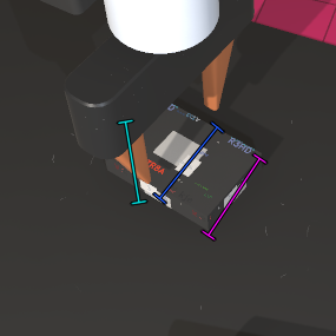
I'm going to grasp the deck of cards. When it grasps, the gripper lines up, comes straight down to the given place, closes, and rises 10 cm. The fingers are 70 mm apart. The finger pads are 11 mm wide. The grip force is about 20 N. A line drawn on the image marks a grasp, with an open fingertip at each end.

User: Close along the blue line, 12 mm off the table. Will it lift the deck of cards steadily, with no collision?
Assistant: Yes
